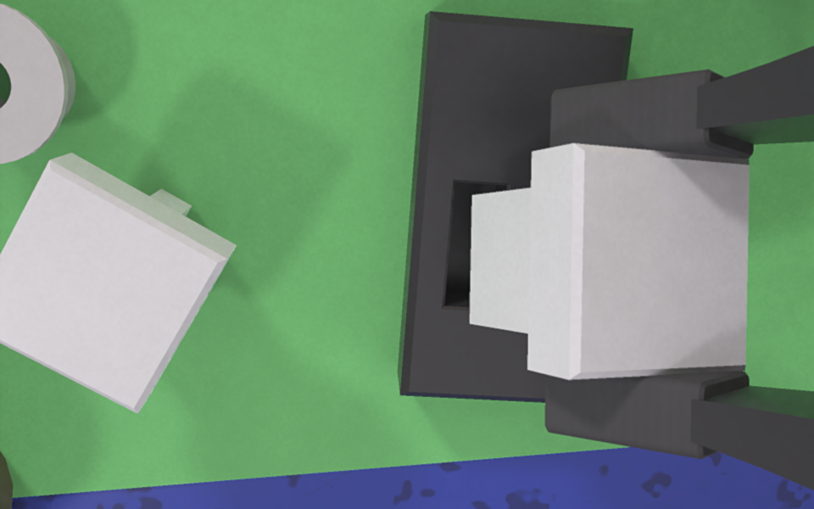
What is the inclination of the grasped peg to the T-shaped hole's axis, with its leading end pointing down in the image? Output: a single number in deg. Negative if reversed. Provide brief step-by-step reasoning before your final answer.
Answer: Leading end at (522, 260)
30 mm back along its center line: (635, 262)
If it were straight, that would be at (562, 311)
The difference has a component of 42.4 px up in the image
At about 6.87 px/mm, that's 42.4 / 6.87 = 6.2 mm
Its back end leans asin(6.2 / 30) = 12° that way, so its leading end points down in the image
=> +12

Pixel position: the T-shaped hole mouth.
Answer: (512, 249)

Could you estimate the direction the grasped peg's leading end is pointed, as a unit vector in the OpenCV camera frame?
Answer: [-0.41, -0.01, 0.91]

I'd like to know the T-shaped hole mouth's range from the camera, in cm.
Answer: 15.6 cm

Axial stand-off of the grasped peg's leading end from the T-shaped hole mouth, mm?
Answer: 10.0 mm

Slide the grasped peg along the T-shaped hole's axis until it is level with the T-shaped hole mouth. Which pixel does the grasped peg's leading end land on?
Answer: (512, 247)
